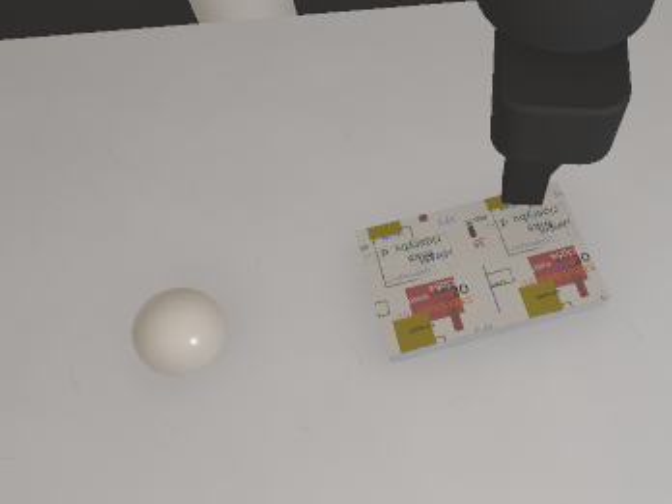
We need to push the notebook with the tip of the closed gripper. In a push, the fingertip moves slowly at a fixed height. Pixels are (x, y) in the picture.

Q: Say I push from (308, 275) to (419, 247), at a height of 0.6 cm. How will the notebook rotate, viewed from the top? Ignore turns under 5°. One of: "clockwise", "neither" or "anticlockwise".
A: clockwise
